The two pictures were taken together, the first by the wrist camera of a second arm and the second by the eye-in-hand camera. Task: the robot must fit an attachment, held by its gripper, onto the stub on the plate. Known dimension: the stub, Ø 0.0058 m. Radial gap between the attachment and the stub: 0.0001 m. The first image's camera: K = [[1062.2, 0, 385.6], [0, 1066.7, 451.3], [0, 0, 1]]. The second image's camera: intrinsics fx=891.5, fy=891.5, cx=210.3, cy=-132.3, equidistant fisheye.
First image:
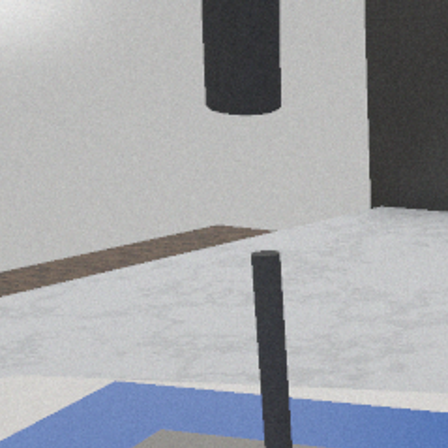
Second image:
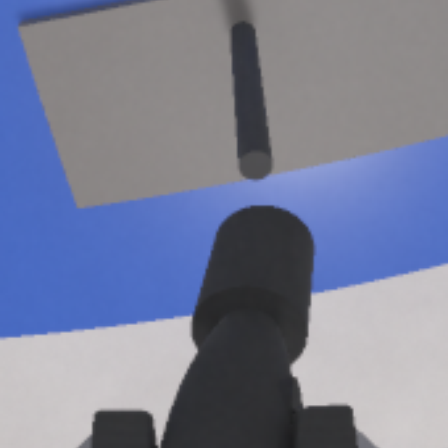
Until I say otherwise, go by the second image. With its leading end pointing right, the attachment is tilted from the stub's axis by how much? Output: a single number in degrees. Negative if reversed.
8

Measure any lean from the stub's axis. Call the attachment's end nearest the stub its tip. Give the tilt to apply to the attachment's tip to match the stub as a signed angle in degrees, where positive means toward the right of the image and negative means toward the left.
-8°

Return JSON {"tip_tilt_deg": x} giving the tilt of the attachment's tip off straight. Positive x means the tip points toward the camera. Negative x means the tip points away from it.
{"tip_tilt_deg": -7}

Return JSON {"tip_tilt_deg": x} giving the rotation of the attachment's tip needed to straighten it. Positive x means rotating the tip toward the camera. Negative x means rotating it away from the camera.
{"tip_tilt_deg": 7}

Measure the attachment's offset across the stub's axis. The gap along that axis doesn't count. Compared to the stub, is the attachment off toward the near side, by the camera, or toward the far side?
Toward the near side, 3.8 mm.
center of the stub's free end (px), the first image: (265, 253)
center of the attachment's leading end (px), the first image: (243, 106)
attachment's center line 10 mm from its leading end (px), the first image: (242, 49)
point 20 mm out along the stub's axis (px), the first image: (258, 148)
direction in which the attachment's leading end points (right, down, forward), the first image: [-0.04, 0.86, 0.51]
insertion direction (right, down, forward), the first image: [0.03, 0.93, 0.37]
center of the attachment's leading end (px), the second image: (264, 246)
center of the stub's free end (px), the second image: (255, 165)
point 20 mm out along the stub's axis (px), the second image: (262, 236)
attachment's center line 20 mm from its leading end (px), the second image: (249, 331)
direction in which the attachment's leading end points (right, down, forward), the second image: [0.14, -0.12, 0.98]
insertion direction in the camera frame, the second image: [-0.01, -0.22, 0.97]
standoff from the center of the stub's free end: 27.8 mm
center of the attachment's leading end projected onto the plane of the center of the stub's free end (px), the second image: (254, 146)
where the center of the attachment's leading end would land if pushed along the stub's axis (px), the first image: (254, 256)
